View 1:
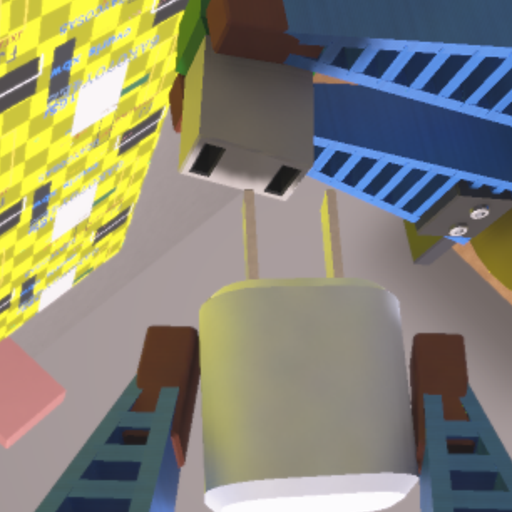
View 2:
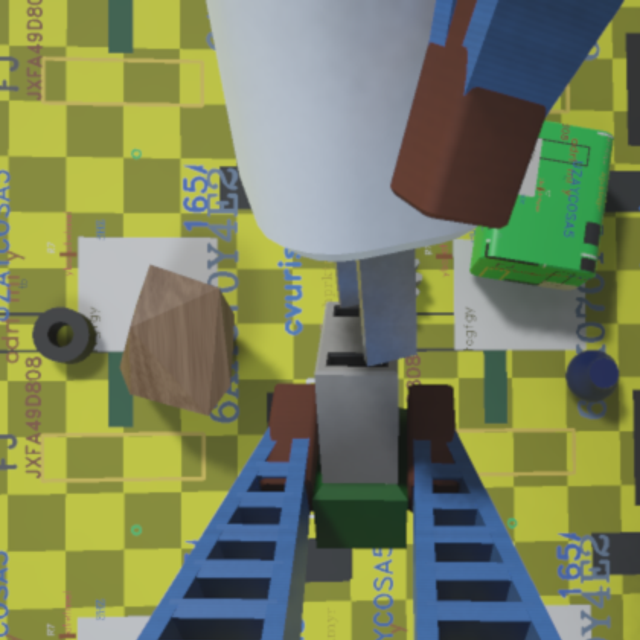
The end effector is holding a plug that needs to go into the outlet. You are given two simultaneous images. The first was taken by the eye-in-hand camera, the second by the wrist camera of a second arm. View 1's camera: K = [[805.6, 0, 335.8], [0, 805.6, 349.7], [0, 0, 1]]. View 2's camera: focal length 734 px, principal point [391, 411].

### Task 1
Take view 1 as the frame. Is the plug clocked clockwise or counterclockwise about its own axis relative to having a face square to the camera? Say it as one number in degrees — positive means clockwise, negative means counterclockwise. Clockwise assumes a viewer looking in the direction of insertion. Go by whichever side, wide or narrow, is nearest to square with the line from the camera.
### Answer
8

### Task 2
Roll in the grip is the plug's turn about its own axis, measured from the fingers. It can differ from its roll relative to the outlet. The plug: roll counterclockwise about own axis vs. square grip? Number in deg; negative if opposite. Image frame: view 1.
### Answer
-9

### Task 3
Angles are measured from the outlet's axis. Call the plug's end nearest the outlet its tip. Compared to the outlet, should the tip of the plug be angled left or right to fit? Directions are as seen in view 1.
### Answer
Right.

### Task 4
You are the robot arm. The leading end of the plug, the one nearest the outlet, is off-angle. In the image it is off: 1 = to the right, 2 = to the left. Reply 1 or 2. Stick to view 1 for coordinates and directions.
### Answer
2

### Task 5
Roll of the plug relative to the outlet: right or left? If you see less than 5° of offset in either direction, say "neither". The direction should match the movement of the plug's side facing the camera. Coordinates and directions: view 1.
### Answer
Left

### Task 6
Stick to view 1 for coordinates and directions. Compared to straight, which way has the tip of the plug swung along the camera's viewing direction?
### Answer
Toward the camera

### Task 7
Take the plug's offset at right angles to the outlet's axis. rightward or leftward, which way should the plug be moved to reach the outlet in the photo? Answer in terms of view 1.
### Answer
leftward

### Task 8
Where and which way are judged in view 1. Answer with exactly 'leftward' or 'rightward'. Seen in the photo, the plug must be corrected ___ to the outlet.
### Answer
leftward

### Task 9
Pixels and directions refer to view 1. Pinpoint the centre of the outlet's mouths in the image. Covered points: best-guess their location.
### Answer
[245, 171]

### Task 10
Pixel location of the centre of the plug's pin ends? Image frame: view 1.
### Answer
[288, 197]

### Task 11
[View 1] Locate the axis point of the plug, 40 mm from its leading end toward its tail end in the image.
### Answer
[306, 447]

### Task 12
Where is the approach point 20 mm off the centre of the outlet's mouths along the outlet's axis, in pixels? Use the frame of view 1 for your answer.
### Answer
[241, 282]

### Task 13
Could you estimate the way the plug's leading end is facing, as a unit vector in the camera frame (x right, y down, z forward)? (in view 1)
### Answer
[-0.08, -0.95, 0.31]

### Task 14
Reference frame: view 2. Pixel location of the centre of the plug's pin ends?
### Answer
[376, 329]

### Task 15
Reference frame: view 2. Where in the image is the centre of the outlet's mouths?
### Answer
[359, 334]

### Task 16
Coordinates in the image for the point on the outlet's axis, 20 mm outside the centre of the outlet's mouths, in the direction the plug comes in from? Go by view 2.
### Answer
[355, 194]

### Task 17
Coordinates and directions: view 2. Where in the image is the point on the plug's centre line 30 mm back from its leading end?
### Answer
[360, 89]

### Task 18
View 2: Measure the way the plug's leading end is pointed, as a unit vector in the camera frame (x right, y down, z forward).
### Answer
[0.04, 0.72, 0.69]

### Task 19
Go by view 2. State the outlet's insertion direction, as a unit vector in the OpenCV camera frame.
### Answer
[0.00, 0.79, 0.62]

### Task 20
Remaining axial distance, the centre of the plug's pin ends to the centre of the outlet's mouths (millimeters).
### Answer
4.7 mm

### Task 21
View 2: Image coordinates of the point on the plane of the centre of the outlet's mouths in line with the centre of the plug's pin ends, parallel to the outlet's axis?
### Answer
[376, 359]

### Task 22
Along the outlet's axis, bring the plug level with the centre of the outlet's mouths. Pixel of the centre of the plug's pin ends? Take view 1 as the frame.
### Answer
[288, 173]

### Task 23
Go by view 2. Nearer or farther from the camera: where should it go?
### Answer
farther

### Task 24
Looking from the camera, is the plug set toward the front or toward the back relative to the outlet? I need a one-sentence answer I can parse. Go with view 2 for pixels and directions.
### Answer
It is set toward the front.
